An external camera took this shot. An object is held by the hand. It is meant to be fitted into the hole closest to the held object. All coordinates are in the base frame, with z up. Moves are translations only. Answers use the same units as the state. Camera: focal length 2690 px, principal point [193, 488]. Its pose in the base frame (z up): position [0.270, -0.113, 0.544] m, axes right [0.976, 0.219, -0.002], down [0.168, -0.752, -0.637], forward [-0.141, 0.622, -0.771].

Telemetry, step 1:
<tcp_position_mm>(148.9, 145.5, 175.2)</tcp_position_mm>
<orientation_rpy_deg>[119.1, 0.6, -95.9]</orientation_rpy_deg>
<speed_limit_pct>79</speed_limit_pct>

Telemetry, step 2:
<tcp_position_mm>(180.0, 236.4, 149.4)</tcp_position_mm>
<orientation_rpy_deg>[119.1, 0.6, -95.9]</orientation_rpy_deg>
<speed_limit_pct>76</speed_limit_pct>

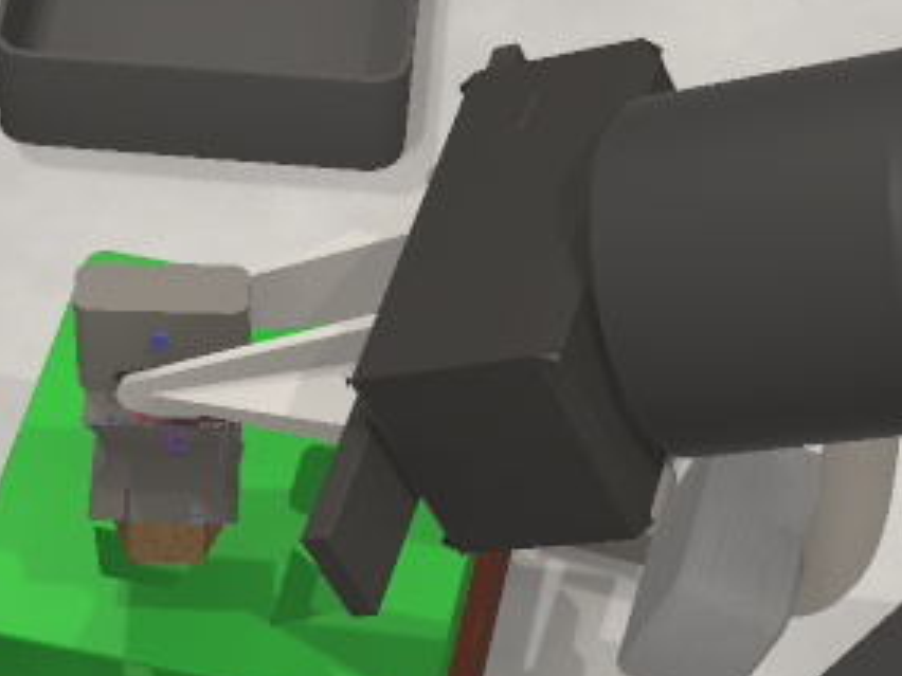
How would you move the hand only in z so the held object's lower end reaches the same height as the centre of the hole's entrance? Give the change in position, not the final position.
(0.0, 0.0, -8.3)
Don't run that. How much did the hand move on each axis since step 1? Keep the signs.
(31.1, 90.9, -25.8)
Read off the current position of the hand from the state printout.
(180.0, 236.4, 149.4)
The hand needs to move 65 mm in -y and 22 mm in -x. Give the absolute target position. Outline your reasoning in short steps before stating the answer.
Now at (180.0, 236.4, 149.4)
Move by (-22.0, -65.0, 0.0)
x: 180.0 - 22.0 = 158.0
y: 236.4 - 65.0 = 171.4
z: 149.4 + 0.0 = 149.4
Answer: (158.0, 171.4, 149.4)
